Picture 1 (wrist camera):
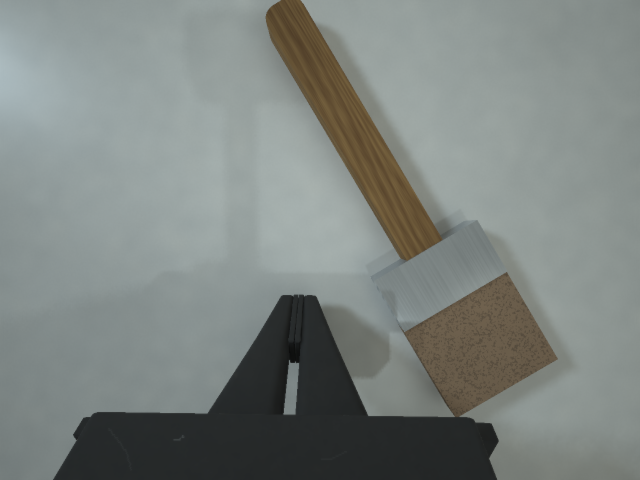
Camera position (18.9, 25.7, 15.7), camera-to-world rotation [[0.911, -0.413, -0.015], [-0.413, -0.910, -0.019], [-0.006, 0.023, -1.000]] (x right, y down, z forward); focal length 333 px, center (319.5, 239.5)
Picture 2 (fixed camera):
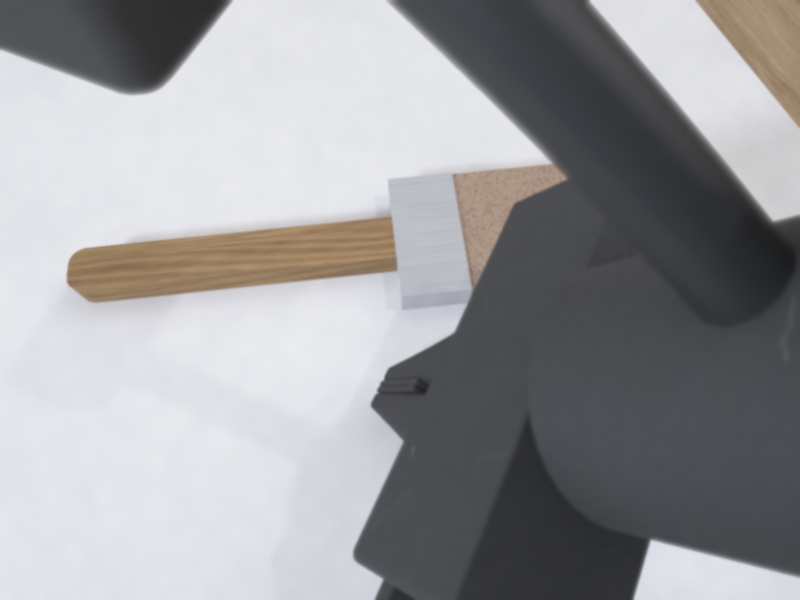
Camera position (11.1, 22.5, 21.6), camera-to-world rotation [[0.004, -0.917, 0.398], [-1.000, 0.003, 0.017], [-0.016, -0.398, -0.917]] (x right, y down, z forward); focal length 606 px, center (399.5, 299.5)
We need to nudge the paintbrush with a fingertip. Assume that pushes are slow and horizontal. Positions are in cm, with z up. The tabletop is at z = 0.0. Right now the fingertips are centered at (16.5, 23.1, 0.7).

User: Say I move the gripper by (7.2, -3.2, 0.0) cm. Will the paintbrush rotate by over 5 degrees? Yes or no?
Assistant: Yes

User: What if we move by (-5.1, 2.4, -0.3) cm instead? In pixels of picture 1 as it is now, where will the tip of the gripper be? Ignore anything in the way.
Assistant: (178, 300)

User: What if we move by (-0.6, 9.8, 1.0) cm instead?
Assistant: (187, 103)

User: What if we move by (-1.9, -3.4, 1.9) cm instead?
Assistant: (287, 410)
